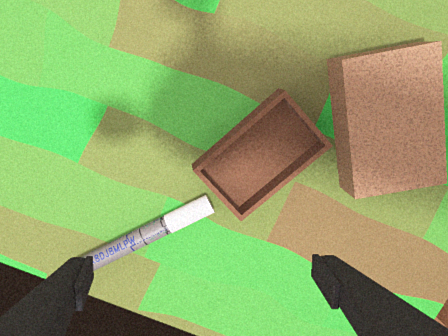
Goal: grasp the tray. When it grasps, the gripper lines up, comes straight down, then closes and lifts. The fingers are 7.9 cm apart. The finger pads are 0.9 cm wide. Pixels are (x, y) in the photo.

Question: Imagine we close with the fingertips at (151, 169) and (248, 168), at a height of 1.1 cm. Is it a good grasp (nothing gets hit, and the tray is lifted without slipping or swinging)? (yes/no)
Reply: yes
